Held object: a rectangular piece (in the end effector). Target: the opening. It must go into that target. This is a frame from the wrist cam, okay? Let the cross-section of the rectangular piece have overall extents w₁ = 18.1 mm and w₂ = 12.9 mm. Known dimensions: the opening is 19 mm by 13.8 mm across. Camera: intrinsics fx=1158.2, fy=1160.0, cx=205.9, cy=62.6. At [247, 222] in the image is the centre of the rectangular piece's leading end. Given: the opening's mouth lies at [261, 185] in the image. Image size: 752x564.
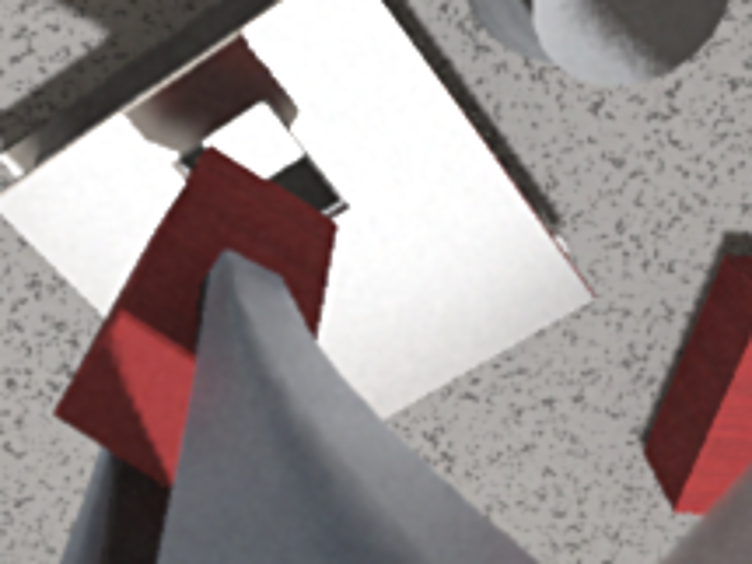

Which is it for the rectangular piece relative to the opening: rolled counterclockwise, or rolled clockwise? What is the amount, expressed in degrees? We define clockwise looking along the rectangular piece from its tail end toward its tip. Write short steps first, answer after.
Across its tip, its midline runs from [183, 182] to [311, 263]
Matched to the opening, that would run from [204, 162] to [289, 282]
So it's rolled about 24° counterclockwise
Answer: Counterclockwise, 24 degrees
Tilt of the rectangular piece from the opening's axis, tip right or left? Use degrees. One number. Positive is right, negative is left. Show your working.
Tip at [247, 222]
30 mm back along its center line: [198, 352]
If it were straight, that would be at [271, 395]
The difference has a component of 65.2 px left
At about 10.4 px/mm, that's 65.2 / 10.4 = 6.3 mm
Its tail end leans asin(6.3 / 30) = 12° that way, so its tip points right
Answer: 12
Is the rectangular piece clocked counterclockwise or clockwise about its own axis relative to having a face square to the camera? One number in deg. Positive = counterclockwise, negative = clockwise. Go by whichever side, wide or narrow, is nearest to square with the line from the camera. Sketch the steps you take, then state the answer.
Across its tip, its midline runs from [183, 182] to [311, 263]
Square to the camera, that would run from [177, 195] to [318, 250]
So it's rolled about 12° clockwise
Answer: -12
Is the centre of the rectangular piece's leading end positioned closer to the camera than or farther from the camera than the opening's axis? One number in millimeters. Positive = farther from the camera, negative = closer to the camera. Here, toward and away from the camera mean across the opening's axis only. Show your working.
Tip at [247, 222], opening at [261, 185]
Gap along the axis ≈ 14.4 mm
Pushed straight in, it lands at [238, 161]
Its miss has a component of 27.4 px closer to the camera
Scale that way ≈ 6.51 px/mm
Offset = 27.4 / 6.51 = 4.2 mm
Answer: -4.2
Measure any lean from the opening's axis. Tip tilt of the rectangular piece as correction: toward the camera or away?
As correction, the tip should be tilted 11° toward the camera.
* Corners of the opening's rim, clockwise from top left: [177, 164], [263, 107], [344, 206], [260, 259]
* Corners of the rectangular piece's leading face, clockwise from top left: [210, 140], [340, 222], [283, 302], [157, 222]
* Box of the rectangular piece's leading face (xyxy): [157, 140, 340, 302]
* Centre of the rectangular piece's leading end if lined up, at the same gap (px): [272, 248]
